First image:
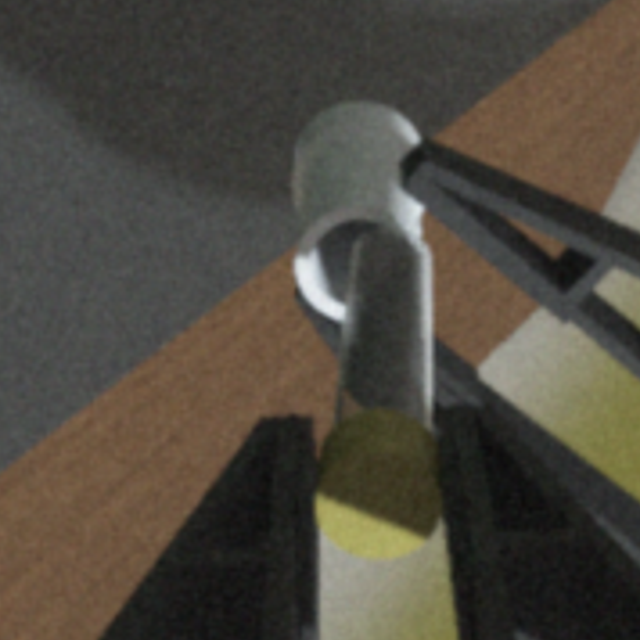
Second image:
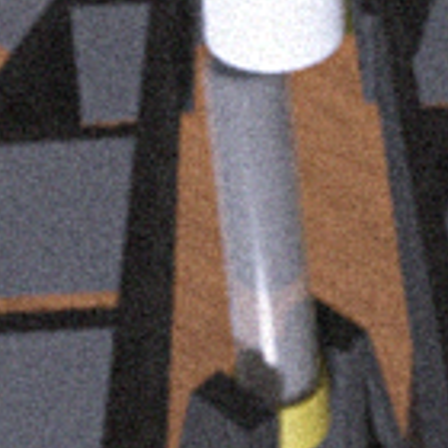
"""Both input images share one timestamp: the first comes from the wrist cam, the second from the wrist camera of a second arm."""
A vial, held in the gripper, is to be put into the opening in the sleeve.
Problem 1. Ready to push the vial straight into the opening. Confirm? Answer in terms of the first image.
No. Swing the vial's back end 2 deg right, pivoting on its leading end. Move the vial 3.7 mm left and 1.4 mm away from the camera. Then guide it straight in.
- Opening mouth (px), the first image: [359, 264]
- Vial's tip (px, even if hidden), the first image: [390, 259]
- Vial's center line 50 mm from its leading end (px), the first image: [379, 484]
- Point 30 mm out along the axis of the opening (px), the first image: [359, 379]
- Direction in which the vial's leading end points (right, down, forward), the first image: [0.03, -0.42, 0.91]
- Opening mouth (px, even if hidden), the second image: [275, 29]
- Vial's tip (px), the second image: [244, 55]
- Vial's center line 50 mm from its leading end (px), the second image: [281, 397]
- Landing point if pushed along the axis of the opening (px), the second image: [243, 40]
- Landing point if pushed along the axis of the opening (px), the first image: [390, 253]
